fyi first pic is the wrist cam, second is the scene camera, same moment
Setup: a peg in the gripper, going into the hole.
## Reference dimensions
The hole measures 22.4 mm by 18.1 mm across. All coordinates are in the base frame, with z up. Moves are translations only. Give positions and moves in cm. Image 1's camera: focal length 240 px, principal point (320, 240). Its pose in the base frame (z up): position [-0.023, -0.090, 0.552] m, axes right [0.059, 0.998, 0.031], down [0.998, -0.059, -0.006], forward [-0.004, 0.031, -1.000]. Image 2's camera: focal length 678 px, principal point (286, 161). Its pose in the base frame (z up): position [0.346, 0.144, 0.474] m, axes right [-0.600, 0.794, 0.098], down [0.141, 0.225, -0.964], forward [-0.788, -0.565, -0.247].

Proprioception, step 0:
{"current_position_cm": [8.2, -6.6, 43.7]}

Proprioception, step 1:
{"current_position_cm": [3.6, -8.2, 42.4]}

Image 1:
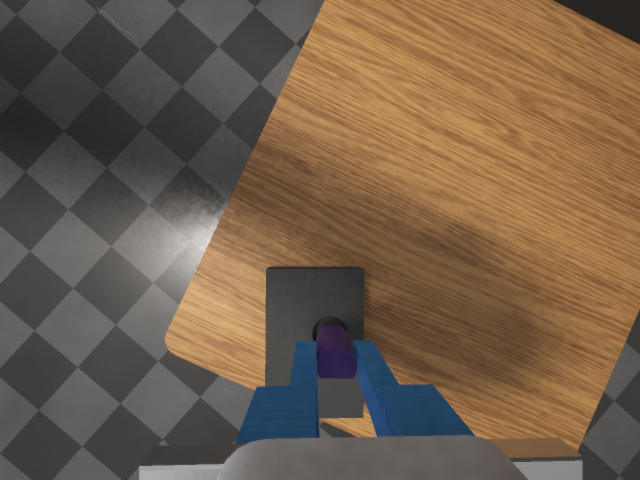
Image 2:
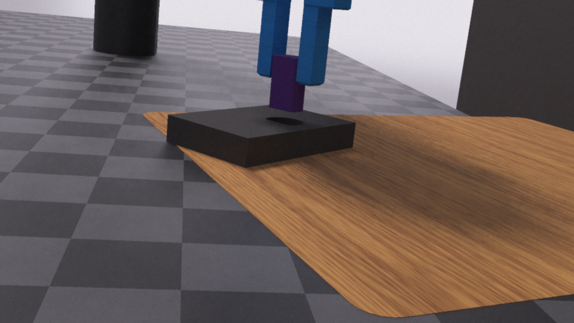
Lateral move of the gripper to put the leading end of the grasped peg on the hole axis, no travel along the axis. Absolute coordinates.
[3.5, -8.3, 42.4]
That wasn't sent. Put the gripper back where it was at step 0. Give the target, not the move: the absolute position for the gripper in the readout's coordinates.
[8.2, -6.6, 43.7]
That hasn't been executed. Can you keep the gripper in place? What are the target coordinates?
[3.6, -8.2, 42.4]
